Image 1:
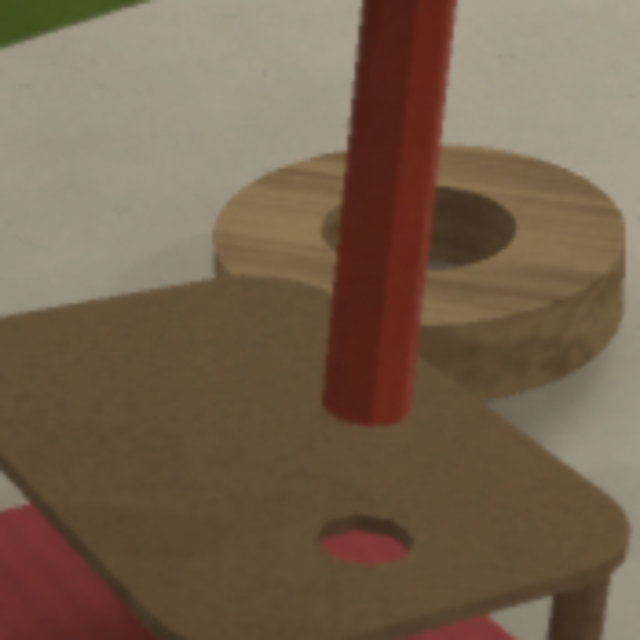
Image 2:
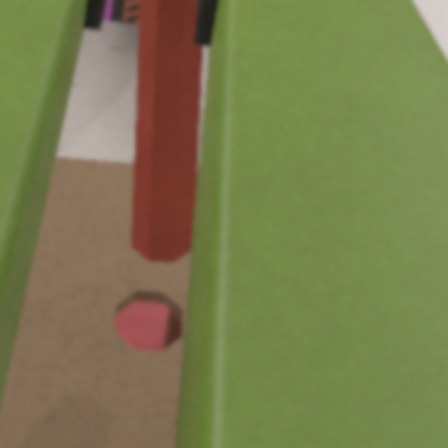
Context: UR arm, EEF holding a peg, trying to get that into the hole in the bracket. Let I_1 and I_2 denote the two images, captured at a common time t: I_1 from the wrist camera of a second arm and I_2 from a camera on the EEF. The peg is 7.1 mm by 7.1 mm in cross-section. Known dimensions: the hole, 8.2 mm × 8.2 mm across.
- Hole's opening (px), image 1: [365, 539]
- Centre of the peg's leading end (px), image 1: [365, 413]
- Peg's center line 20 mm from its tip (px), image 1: [389, 186]
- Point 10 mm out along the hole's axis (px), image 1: [374, 439]
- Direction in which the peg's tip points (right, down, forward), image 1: [-0.10, 0.94, 0.32]
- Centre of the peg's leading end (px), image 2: [163, 242]
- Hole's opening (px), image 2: [149, 320]
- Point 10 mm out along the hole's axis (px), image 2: [160, 253]
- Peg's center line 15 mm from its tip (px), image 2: [167, 127]
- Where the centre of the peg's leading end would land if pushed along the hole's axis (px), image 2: [148, 328]
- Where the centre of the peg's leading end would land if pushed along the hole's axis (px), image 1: [354, 541]
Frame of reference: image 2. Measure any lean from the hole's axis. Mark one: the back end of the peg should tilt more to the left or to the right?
right
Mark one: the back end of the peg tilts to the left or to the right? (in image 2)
left
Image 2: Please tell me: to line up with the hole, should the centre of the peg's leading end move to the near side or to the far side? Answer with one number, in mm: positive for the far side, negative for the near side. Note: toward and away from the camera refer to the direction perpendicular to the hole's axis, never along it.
1.1
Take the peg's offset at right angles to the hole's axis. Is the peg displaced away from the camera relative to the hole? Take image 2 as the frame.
No
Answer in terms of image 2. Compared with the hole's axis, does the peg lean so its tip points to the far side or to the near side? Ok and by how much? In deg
4 degrees to the near side
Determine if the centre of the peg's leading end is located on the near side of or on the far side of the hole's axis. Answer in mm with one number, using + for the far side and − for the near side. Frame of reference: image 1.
-0.6
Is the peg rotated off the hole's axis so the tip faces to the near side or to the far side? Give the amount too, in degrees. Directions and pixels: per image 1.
7 degrees to the near side
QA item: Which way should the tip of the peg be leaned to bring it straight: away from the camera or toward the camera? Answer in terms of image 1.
The tip should be leaned 7° away from the camera.
